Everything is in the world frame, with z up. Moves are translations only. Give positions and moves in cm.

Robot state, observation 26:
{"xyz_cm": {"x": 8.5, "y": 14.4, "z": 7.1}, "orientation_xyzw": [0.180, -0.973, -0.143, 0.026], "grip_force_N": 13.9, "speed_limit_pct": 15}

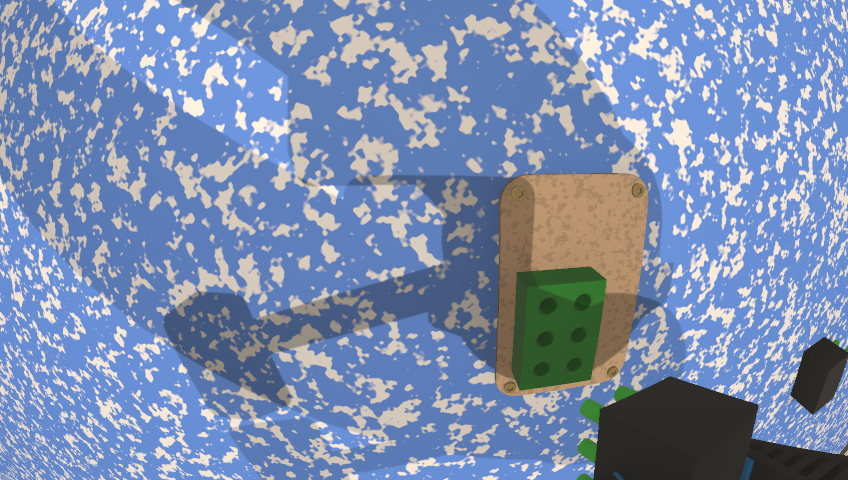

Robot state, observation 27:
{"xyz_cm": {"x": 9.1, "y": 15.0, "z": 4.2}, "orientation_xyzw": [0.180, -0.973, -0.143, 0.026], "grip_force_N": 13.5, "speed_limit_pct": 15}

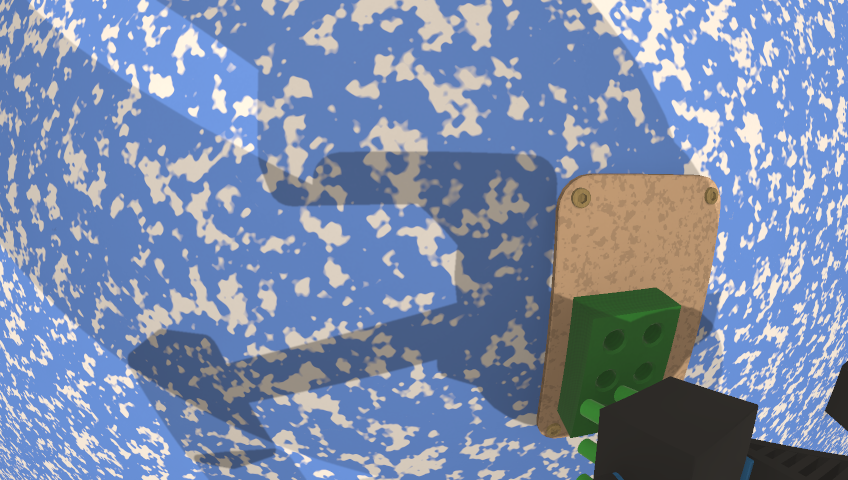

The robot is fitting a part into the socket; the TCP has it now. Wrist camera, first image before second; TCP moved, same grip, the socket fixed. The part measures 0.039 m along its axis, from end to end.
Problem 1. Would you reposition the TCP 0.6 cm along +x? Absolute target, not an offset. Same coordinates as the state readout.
{"x": 9.7, "y": 15.0, "z": 4.2}
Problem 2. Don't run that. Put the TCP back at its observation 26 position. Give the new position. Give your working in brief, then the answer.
Now at {"x": 9.1, "y": 15.0, "z": 4.2}
Move by {"x": -0.6, "y": -0.6, "z": 2.9}
x: 9.1 - 0.6 = 8.5
y: 15.0 - 0.6 = 14.4
z: 4.2 + 2.9 = 7.1
=> {"x": 8.5, "y": 14.4, "z": 7.1}
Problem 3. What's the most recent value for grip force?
13.5 N
